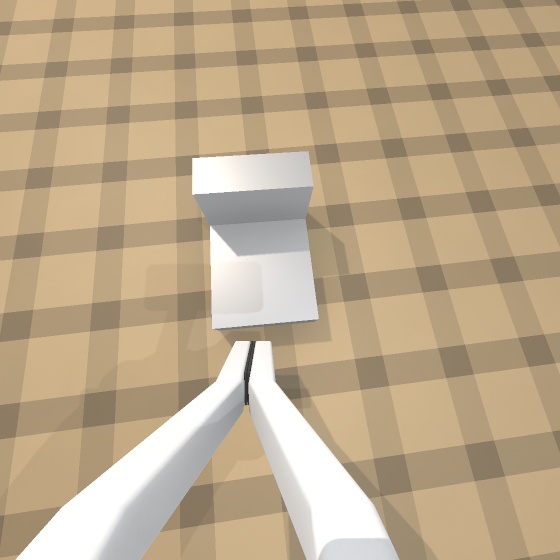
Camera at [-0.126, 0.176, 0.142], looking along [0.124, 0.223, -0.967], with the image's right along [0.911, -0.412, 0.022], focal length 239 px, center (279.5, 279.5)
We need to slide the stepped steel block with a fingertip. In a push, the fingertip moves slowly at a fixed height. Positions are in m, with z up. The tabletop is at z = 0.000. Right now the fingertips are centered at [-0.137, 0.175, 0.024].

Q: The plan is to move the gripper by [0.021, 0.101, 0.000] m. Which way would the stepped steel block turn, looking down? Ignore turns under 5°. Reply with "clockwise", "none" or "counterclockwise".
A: clockwise

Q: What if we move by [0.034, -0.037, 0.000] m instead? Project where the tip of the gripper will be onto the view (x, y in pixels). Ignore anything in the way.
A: [353, 400]

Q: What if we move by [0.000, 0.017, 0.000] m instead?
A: [238, 321]

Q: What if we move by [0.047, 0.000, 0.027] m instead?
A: [359, 305]

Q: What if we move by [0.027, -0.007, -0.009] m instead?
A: [307, 343]

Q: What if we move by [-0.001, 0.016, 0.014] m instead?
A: [234, 322]
